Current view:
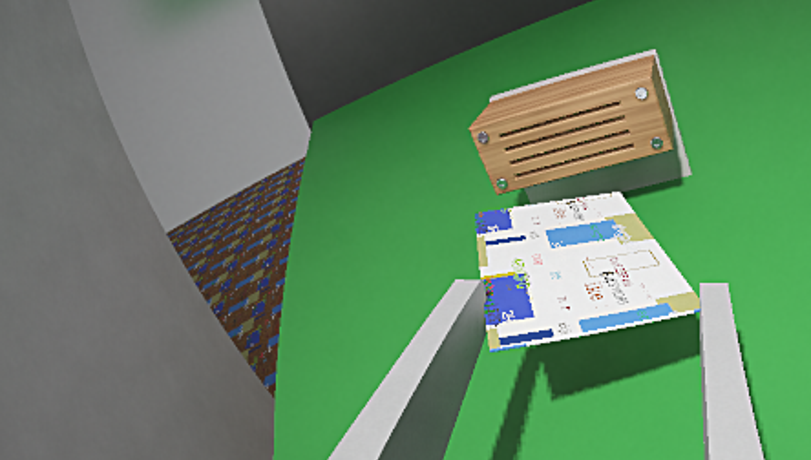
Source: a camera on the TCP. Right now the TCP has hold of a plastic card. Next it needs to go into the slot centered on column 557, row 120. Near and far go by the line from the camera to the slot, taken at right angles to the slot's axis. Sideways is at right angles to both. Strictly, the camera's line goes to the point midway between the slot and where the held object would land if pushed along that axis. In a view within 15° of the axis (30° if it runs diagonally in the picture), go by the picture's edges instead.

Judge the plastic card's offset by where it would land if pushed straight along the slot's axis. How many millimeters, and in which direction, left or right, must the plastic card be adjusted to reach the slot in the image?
9.7 mm, left
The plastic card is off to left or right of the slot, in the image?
Right
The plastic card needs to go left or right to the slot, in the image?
Left
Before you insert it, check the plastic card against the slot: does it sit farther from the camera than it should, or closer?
Farther
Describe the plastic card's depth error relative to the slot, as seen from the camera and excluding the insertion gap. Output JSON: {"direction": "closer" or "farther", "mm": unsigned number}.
{"direction": "farther", "mm": 13.0}
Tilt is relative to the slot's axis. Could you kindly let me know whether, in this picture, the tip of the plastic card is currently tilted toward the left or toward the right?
The tip is tilted toward the left.
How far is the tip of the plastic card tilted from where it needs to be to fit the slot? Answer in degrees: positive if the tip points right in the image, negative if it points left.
-15°
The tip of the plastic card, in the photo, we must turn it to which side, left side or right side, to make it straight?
right
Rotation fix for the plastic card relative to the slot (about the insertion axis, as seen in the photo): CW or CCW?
CCW
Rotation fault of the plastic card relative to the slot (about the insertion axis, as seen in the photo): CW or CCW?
CW
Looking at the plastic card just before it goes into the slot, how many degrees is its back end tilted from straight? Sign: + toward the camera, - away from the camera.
+14°
